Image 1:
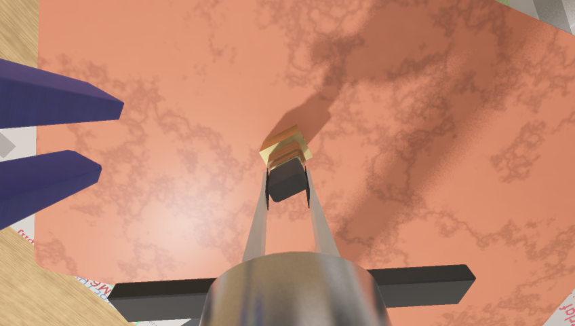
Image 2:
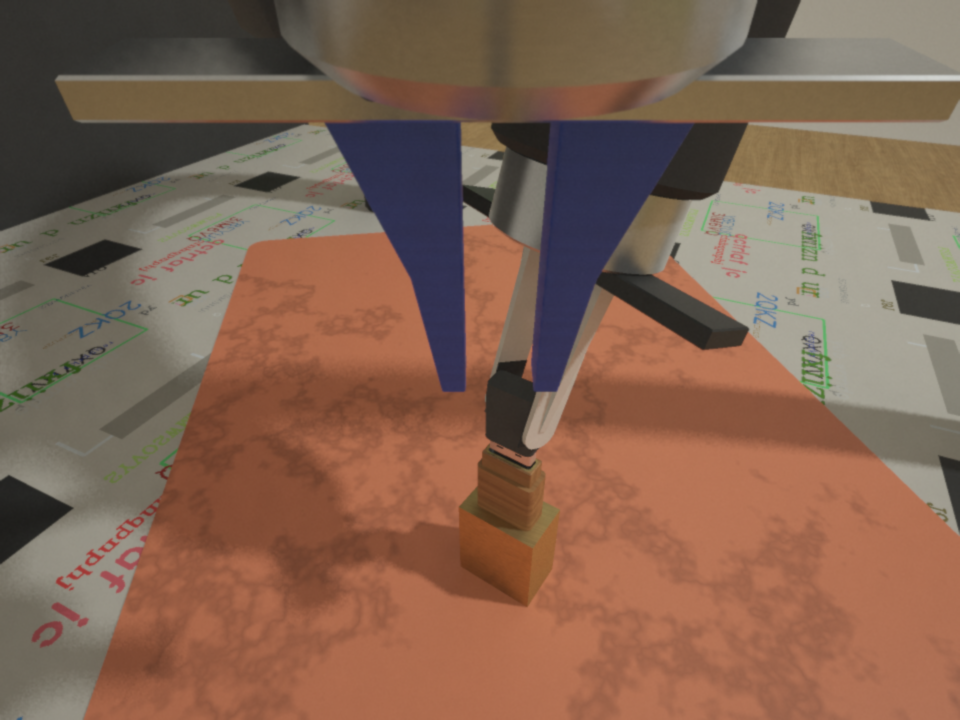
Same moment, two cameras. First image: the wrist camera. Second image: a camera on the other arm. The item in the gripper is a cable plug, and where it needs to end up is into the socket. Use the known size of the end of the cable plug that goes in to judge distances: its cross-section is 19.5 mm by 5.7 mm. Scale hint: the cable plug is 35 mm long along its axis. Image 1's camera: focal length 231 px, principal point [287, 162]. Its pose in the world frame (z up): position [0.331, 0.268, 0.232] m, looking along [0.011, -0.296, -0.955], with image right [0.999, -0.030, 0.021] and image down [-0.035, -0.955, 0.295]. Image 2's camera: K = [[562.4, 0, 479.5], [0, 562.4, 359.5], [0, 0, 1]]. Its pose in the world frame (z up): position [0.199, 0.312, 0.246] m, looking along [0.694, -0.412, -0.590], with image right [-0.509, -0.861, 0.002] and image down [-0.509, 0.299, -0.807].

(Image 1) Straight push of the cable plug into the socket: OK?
Yes. It's lined up and straight, so push it straight in.
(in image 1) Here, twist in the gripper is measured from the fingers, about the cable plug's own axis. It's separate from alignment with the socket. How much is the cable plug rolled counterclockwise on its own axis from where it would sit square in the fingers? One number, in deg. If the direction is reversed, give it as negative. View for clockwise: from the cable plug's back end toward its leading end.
24
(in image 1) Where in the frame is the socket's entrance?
[286, 167]
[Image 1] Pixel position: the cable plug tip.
[286, 167]
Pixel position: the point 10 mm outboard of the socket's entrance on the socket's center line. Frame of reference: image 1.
[287, 171]
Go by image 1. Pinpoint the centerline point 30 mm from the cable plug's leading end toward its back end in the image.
[287, 184]
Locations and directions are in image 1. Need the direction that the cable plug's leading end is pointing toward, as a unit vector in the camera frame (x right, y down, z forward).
[-0.02, -0.30, 0.95]
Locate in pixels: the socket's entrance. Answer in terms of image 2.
[511, 455]
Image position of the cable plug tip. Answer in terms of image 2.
[512, 452]
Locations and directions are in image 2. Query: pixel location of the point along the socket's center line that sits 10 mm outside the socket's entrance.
[512, 438]
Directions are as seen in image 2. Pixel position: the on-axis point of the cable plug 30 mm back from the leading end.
[515, 396]
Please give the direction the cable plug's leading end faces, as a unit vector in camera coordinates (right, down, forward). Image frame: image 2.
[-0.01, 0.81, 0.59]
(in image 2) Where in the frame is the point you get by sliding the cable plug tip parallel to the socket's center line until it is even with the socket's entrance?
[512, 456]
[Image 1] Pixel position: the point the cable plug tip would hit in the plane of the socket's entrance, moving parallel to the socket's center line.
[286, 167]
